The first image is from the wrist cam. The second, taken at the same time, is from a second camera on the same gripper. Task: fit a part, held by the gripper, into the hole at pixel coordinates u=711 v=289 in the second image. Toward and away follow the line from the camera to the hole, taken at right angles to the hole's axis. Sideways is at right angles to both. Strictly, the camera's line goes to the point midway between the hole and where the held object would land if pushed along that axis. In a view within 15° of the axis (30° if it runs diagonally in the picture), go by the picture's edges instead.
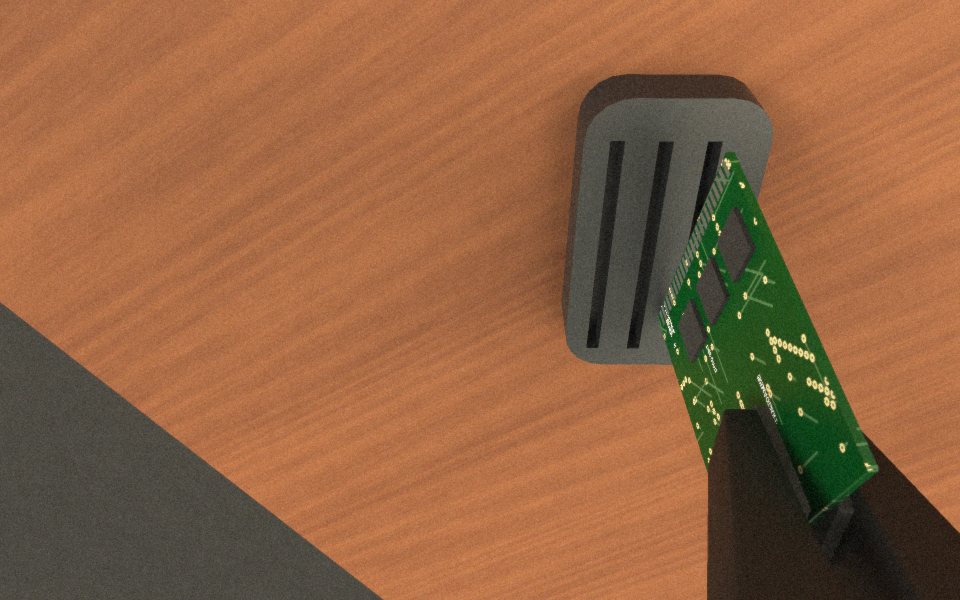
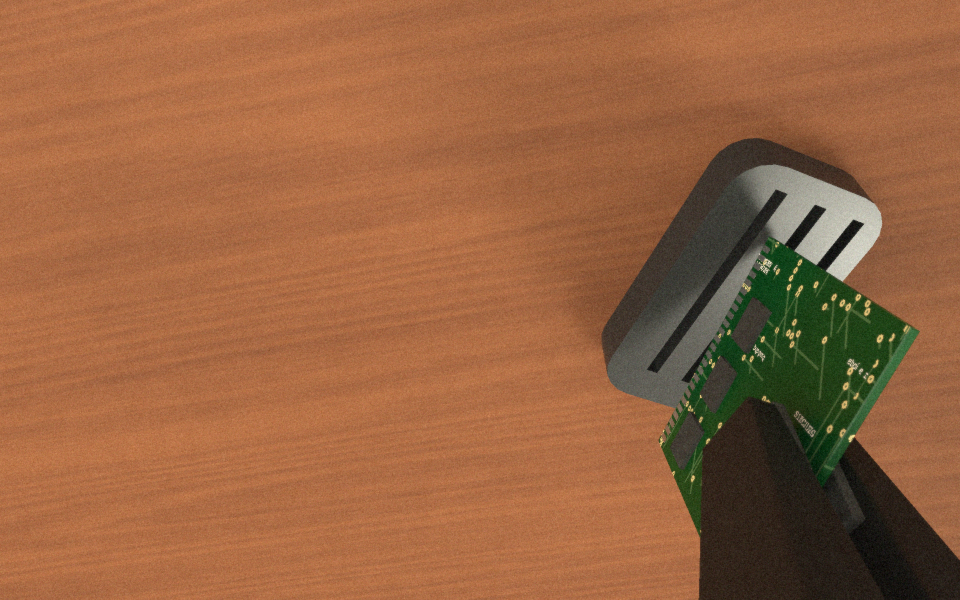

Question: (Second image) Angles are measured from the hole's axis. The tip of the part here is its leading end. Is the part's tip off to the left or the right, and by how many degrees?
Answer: The left, 7.6°
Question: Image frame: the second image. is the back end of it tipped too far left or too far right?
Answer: right
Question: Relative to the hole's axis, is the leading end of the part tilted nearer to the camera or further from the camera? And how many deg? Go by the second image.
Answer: Further, 18.8°
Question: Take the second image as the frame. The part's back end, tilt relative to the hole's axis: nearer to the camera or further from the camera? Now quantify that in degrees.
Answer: Nearer, 18.8°
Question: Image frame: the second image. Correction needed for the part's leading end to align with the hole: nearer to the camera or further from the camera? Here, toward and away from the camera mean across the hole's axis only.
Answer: Nearer
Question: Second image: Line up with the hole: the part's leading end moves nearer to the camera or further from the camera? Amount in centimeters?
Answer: Nearer, 0.82 cm
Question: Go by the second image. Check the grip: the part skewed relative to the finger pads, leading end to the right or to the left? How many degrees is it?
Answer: Right, 8.5°
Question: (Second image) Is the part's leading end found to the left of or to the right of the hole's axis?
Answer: Left
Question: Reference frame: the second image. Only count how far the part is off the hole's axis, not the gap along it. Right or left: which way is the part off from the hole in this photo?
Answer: It's off to the left.
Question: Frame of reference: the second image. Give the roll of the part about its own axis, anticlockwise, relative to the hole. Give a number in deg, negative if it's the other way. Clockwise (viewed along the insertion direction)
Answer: -0.7
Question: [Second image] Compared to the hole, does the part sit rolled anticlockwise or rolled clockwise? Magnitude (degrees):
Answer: Clockwise, 0.7°
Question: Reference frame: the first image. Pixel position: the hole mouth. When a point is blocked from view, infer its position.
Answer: (692,255)
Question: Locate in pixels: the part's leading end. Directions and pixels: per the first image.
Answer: (690,244)
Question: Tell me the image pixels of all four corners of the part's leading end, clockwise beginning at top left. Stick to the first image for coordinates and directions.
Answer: (724,154), (732,153), (664,313), (657,314)
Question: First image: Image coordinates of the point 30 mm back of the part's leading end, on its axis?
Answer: (738,373)
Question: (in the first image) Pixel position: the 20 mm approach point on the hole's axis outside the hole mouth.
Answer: (714,311)
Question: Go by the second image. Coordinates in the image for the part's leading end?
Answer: (714,343)
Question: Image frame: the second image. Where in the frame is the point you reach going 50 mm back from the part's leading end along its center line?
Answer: (797,451)
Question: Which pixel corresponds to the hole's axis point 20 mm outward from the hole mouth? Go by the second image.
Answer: (734,347)
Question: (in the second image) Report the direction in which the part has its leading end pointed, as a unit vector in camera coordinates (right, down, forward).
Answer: [0.03, -0.29, 0.96]
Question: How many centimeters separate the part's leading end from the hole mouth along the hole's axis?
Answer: 0.84 cm
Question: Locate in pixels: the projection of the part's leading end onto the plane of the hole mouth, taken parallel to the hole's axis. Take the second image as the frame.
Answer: (705,320)
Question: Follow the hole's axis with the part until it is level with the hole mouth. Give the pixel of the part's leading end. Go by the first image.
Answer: (681,223)
